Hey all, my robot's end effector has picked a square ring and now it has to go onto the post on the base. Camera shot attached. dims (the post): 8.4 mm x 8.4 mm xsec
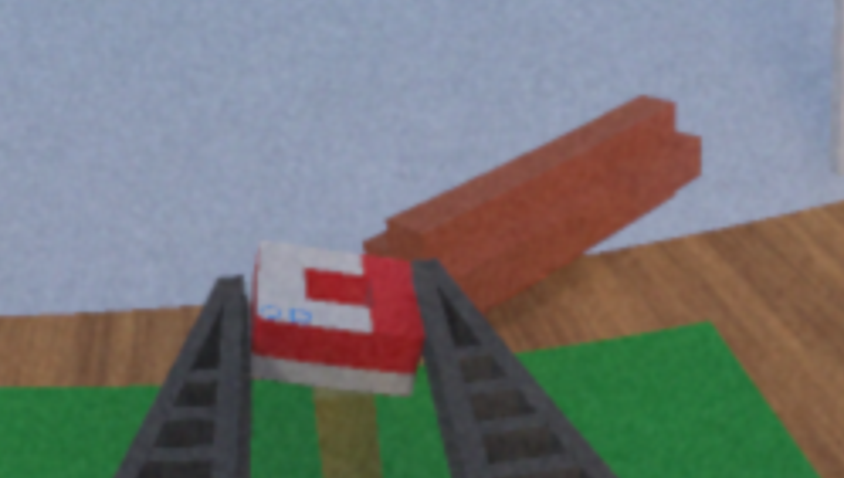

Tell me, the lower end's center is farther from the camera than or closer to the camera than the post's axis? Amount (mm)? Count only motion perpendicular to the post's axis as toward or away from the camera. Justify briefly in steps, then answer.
Lower end at (326, 345), post at (342, 380)
Gap along the axis ≈ 7.5 mm
Pushed straight on, it lands at (330, 388)
Its miss has a component of 7.5 px closer to the camera
Scale that way ≈ 3.81 px/mm
Offset = 7.5 / 3.81 = 2.0 mm
=> closer, 2.0 mm
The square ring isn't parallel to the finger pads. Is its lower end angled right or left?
left
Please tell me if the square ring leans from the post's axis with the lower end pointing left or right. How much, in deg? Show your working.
Lower end at (326, 345)
10 mm back along its center line: (339, 285)
If it were straight, that would be at (319, 284)
The difference has a component of 19.4 px right
At about 7.47 px/mm, that's 19.4 / 7.47 = 2.6 mm
Its back end leans asin(2.6 / 10) = 15° that way, so its lower end points left
=> left, 15°
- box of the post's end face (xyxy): [311, 362, 374, 399]
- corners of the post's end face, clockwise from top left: (311, 367), (369, 362), (374, 393), (313, 399)
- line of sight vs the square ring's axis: 58°
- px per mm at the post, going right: 7.1
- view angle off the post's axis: 56°
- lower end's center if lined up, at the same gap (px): (337, 337)
